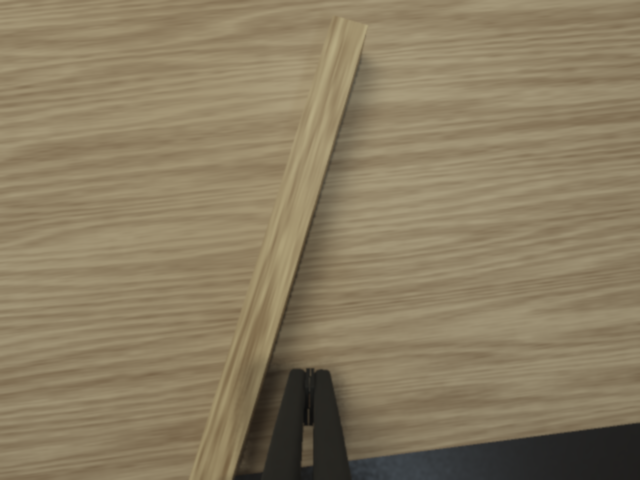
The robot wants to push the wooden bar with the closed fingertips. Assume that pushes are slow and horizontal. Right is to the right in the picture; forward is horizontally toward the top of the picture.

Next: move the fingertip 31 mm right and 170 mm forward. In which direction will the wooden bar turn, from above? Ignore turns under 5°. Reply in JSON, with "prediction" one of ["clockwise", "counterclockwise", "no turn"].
{"prediction": "no turn"}

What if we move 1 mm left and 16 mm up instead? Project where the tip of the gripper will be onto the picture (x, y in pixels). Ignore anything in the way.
[307, 398]

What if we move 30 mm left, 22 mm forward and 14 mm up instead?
[236, 341]

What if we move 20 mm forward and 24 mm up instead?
[309, 351]
